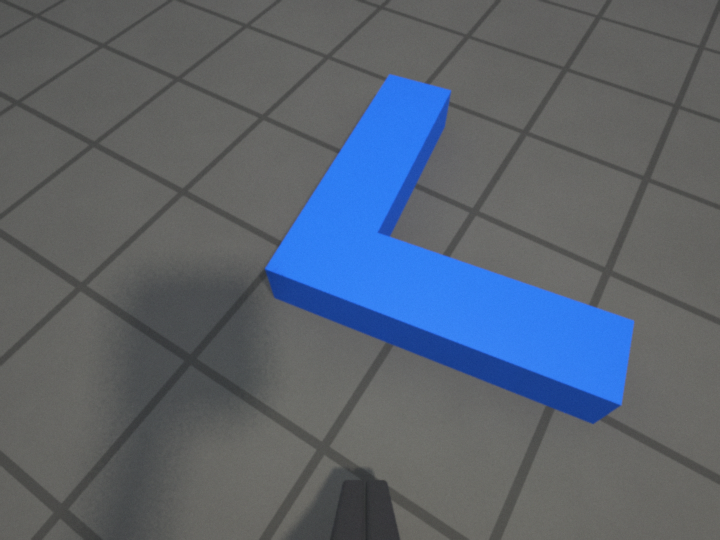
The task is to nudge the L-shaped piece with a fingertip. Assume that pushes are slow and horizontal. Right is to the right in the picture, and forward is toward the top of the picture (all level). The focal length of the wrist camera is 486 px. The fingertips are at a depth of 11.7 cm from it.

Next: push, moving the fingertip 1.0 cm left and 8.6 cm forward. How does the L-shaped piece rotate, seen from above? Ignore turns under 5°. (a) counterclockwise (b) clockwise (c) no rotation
b

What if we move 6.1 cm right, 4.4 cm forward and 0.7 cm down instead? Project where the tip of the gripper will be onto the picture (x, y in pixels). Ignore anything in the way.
(565, 339)

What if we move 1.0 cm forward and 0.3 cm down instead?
(364, 455)
